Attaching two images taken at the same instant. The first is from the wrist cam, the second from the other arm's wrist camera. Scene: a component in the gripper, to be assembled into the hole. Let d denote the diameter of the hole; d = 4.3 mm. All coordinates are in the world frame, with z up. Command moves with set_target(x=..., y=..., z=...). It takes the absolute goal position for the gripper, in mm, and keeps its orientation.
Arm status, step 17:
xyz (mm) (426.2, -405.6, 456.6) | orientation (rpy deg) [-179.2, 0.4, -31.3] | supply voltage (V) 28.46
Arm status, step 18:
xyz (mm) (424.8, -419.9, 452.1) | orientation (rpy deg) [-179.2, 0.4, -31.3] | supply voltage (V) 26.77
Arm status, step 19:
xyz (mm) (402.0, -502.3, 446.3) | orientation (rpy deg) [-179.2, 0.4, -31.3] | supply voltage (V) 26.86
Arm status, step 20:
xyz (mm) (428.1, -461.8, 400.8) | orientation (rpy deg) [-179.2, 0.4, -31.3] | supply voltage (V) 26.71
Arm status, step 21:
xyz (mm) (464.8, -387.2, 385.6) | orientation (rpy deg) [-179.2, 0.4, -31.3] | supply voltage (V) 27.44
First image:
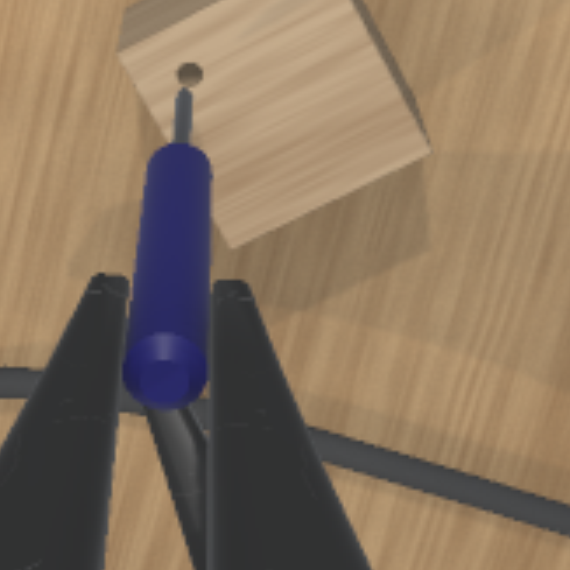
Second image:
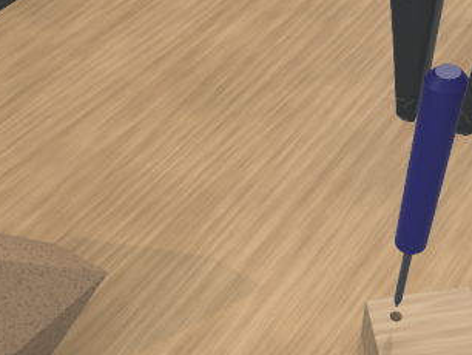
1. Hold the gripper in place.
set_target(x=464.8, y=-387.2, z=385.6)
